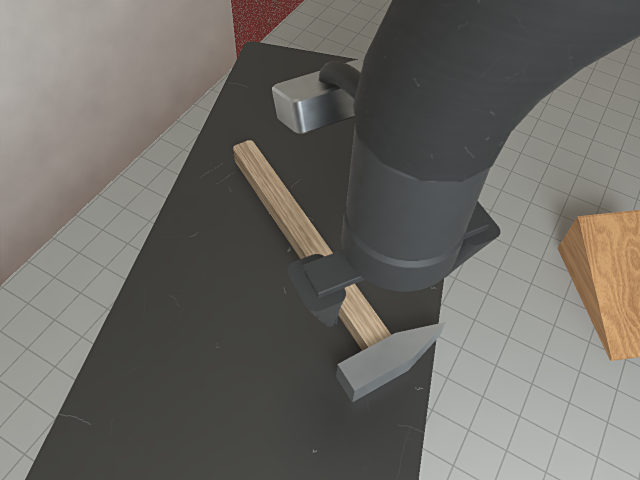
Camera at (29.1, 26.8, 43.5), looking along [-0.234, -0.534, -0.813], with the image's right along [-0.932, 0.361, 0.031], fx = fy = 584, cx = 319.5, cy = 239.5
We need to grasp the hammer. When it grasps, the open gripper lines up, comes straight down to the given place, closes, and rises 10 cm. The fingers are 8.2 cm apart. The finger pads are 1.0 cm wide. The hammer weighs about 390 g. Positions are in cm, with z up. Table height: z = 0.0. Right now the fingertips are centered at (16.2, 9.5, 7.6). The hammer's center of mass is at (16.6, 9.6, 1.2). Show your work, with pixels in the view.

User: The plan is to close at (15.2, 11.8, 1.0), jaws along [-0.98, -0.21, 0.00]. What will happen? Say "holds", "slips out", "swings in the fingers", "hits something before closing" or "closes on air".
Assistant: Open fingertips: (357, 385) and (439, 333)
Their height above the table: 1.0 cm
Way in: a finger hits the hammer at (354, 374).
Answer: hits something before closing
